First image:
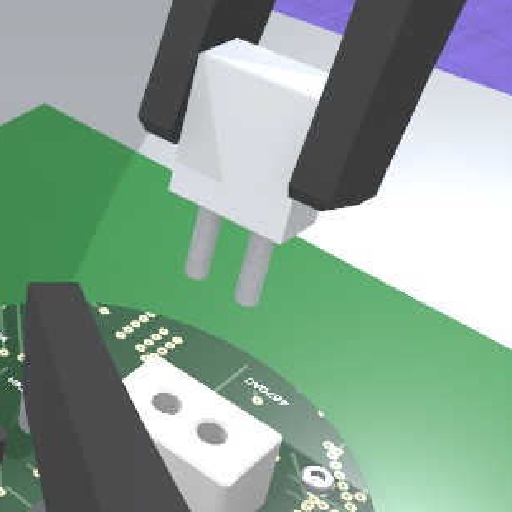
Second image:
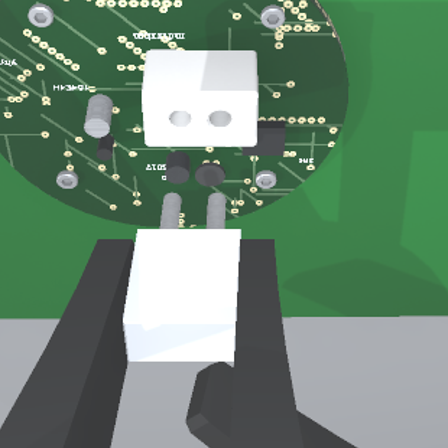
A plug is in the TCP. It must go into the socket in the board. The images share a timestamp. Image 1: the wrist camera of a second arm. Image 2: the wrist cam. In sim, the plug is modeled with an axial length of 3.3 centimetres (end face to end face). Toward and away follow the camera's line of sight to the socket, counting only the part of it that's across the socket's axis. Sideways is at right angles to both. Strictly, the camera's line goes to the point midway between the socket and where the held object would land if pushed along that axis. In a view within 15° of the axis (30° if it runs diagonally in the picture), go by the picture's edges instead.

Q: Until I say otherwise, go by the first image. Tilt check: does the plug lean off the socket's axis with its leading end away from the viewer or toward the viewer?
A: toward
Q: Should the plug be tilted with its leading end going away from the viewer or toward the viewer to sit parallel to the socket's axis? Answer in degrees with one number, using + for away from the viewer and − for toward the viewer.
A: 6
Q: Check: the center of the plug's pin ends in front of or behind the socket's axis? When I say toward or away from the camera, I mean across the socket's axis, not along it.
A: behind
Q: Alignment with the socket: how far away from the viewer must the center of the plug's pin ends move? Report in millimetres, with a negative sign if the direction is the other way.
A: -1
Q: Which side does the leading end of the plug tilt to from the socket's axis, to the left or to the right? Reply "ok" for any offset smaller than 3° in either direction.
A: ok
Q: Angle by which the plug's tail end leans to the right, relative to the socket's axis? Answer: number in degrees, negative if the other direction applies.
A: 1
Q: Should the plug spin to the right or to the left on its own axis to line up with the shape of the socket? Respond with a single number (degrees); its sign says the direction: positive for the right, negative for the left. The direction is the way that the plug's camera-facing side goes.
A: -1
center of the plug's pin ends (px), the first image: (220, 286)
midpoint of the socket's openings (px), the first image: (189, 416)
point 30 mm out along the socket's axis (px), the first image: (226, 253)
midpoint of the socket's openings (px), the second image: (200, 120)
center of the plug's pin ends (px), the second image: (194, 199)
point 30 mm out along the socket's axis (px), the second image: (196, 232)
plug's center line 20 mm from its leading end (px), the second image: (187, 279)
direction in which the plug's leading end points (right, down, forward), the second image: [0.00, -0.58, 0.82]
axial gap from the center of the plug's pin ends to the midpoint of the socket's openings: 23 mm
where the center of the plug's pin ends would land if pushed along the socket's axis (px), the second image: (197, 115)
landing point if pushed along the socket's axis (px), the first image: (192, 409)
